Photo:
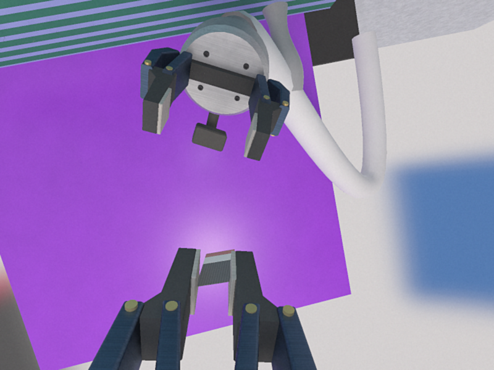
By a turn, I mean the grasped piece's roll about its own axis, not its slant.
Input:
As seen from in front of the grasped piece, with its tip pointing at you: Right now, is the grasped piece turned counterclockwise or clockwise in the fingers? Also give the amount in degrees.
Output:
clockwise, 18.5°
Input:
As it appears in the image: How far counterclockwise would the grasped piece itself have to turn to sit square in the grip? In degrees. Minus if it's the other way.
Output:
-18.5
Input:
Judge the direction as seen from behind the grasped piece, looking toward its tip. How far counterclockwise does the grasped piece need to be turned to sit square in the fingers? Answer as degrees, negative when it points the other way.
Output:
-18.5
